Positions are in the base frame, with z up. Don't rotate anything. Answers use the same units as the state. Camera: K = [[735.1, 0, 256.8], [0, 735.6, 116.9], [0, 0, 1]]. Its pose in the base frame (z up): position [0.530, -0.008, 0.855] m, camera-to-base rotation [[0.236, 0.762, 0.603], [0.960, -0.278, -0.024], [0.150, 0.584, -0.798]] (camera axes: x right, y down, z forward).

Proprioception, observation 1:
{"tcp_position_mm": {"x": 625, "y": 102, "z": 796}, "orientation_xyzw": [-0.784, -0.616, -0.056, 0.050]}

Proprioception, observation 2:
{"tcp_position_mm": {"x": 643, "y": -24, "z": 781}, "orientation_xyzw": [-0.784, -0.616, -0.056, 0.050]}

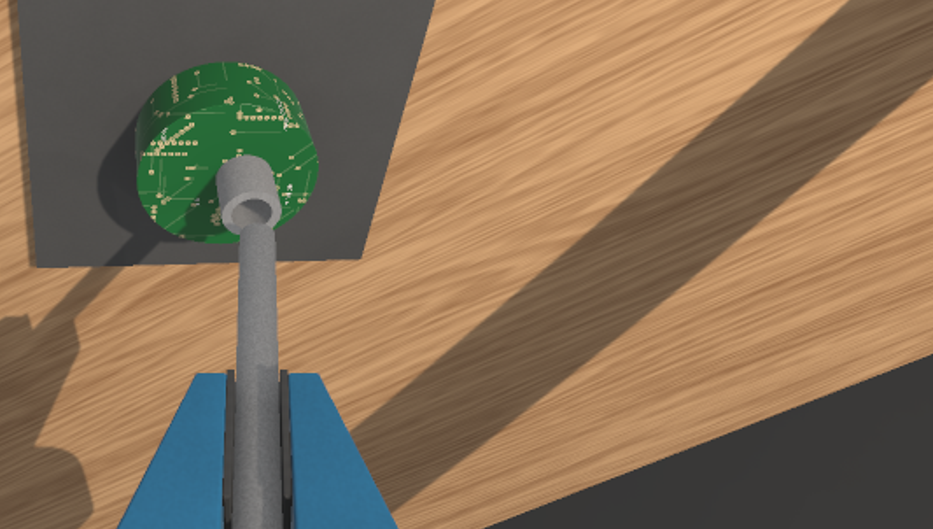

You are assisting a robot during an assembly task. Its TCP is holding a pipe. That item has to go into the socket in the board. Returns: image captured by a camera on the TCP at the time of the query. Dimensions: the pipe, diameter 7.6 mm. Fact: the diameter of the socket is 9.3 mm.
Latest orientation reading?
[-0.784, -0.616, -0.056, 0.050]
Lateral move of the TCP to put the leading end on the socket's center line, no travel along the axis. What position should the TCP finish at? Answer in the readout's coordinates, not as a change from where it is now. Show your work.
Now at {"x": 643, "y": -24, "z": 781}
Move by {"x": 1, "y": 0, "z": 0}
x: 643 + 1 = 644
y: -24 + 0 = -24
z: 781 + 0 = 781
So: {"x": 644, "y": -24, "z": 781}
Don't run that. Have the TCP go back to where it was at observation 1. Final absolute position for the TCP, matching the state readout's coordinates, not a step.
{"x": 625, "y": 102, "z": 796}
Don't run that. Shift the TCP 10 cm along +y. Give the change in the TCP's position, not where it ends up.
{"x": 0, "y": 100, "z": 0}
